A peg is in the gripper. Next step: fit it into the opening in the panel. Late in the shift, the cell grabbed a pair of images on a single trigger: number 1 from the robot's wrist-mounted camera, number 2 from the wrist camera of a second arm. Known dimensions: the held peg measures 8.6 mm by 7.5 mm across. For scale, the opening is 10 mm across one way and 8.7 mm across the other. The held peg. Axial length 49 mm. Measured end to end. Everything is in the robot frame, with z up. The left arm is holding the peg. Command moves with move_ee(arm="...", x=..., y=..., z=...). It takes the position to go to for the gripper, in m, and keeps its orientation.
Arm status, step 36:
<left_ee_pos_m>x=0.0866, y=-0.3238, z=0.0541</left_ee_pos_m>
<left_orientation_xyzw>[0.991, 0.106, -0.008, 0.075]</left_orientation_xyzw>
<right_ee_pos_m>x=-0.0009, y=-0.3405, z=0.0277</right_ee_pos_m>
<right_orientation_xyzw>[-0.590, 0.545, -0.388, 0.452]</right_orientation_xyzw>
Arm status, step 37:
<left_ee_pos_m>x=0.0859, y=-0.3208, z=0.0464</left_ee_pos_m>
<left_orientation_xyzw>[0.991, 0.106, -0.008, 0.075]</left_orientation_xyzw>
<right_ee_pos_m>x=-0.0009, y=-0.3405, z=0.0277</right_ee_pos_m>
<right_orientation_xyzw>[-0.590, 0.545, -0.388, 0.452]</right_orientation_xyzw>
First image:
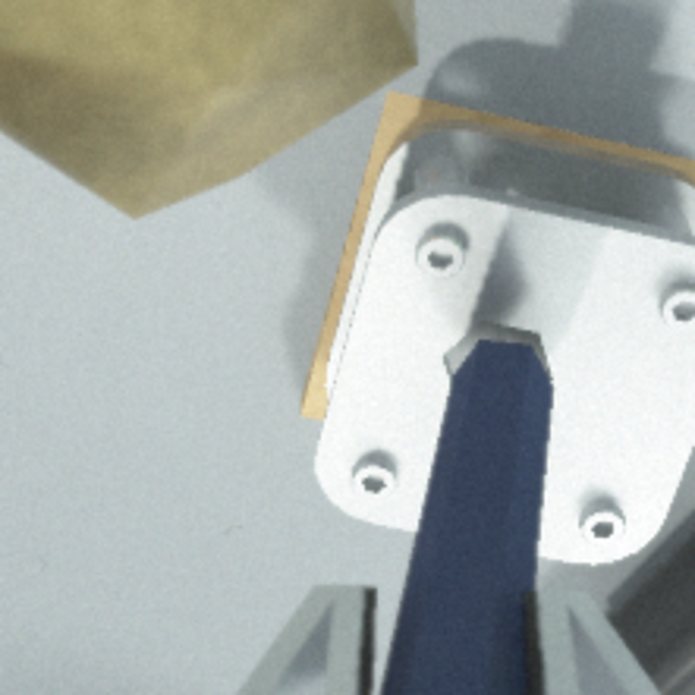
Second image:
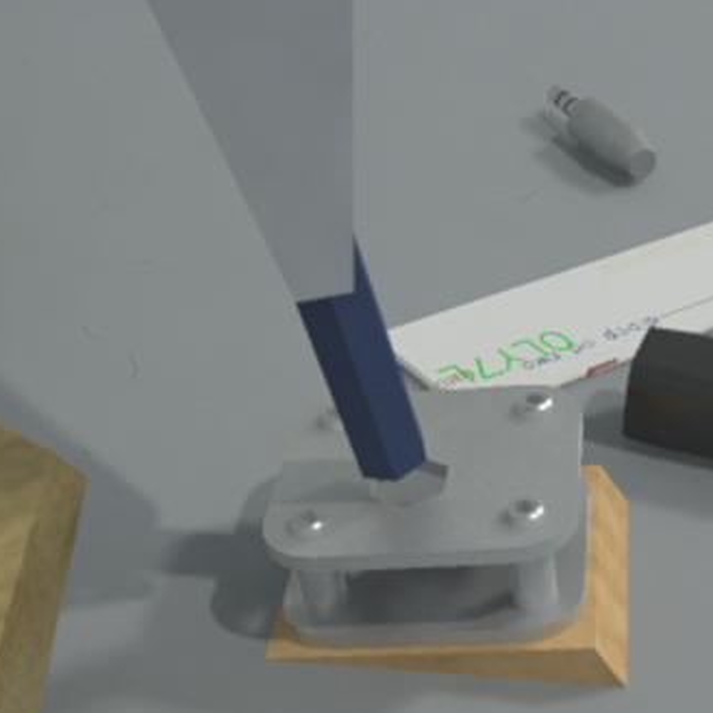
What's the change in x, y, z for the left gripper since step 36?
x=-0.0007, y=0.0030, z=-0.0077
